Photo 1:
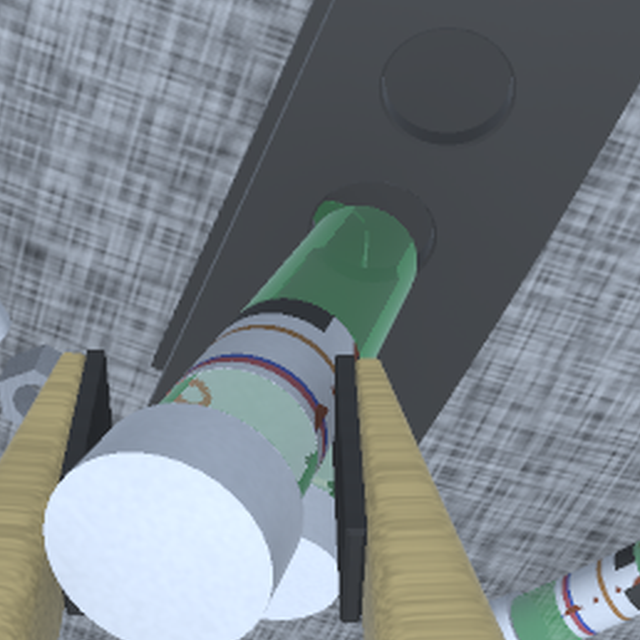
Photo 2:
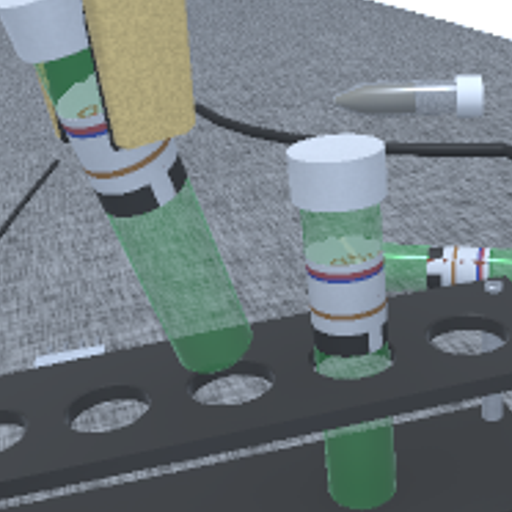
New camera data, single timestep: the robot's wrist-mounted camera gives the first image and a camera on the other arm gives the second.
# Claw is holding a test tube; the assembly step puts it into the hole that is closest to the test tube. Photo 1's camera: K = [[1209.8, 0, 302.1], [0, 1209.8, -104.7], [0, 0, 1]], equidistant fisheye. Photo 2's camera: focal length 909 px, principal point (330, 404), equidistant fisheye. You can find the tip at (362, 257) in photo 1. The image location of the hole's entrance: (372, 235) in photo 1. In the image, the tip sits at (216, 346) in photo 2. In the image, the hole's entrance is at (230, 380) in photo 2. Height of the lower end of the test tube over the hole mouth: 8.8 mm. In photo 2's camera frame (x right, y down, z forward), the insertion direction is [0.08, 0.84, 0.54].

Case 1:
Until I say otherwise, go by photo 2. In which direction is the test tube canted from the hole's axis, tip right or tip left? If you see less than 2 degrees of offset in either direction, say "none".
right
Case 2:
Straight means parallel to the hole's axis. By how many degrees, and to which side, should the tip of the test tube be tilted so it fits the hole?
11.4° to the left
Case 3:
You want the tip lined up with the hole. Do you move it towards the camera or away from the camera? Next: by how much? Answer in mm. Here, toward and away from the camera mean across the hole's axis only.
1.8 mm away
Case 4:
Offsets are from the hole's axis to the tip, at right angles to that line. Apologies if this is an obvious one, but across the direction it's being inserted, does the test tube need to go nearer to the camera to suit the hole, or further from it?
further
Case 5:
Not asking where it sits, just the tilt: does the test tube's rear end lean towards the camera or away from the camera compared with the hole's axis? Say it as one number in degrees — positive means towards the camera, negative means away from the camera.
15.0
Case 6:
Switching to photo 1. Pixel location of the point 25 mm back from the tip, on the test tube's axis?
(319, 322)
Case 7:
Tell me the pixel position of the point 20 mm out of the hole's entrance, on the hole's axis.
(363, 323)
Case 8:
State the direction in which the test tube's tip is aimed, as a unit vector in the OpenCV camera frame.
[0.24, -0.01, 0.97]
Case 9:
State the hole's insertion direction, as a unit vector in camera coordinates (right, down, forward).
[0.10, -0.30, 0.95]
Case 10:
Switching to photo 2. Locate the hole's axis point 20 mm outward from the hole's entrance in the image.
(216, 288)
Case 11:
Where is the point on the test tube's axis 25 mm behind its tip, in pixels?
(171, 248)
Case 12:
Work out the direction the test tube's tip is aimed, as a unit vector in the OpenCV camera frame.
[0.23, 0.63, 0.74]
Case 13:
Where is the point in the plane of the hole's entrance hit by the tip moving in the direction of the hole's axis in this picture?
(222, 386)
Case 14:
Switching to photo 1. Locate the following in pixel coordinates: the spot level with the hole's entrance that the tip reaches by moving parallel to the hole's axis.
(366, 221)
